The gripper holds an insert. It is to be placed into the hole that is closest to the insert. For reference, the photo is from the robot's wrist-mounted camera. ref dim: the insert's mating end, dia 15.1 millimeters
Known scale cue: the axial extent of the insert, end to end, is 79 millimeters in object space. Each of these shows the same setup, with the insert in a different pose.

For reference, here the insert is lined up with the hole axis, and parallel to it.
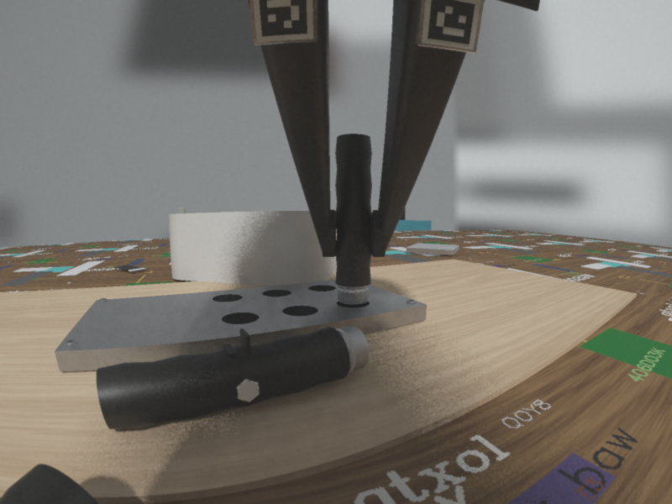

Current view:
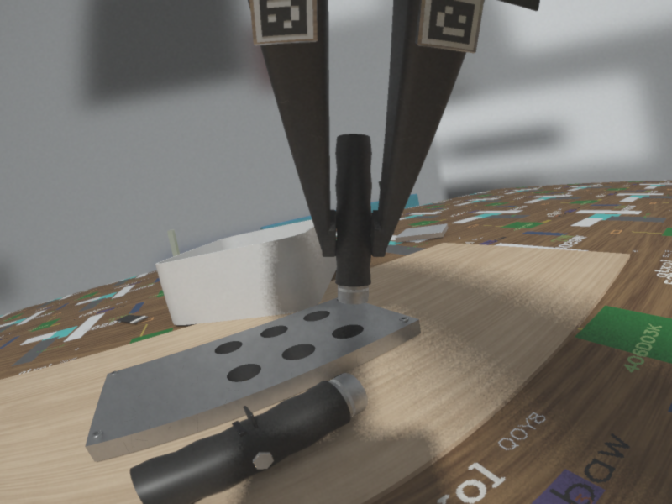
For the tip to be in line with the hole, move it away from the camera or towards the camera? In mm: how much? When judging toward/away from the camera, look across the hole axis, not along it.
0.2 mm towards
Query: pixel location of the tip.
(353, 300)
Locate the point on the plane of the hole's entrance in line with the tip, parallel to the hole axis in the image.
(358, 329)

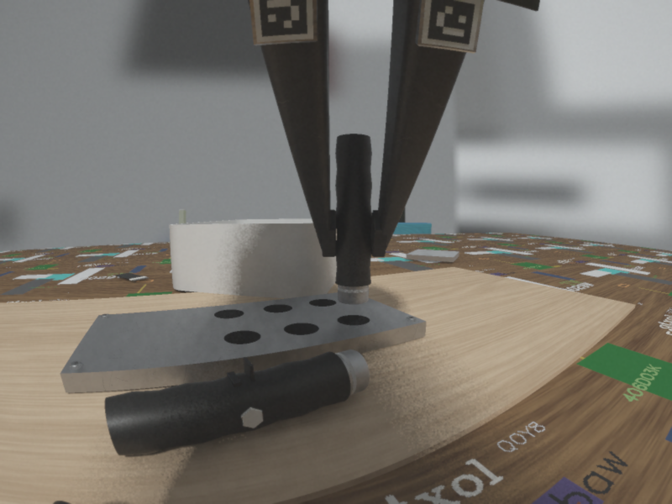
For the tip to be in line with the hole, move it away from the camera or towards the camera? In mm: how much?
0.3 mm towards
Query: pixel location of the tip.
(353, 300)
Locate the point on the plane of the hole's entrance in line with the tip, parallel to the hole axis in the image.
(352, 319)

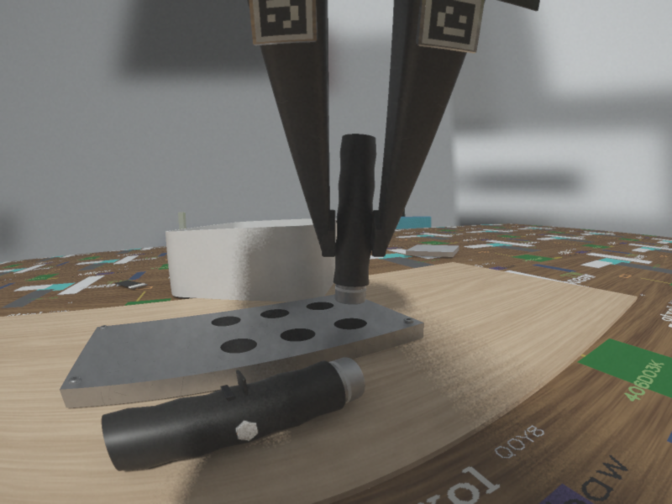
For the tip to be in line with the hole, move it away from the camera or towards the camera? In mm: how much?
2.5 mm towards
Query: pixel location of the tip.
(349, 300)
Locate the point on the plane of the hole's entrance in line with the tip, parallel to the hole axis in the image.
(350, 321)

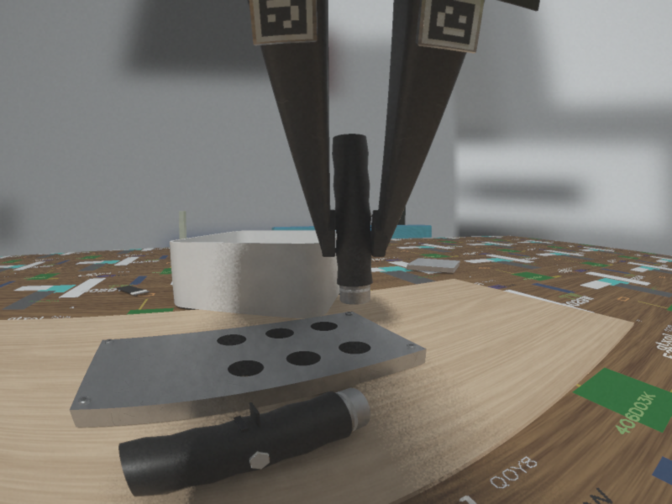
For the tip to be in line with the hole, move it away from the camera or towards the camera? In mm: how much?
2.1 mm towards
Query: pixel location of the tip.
(355, 300)
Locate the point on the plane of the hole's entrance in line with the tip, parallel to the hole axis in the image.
(354, 345)
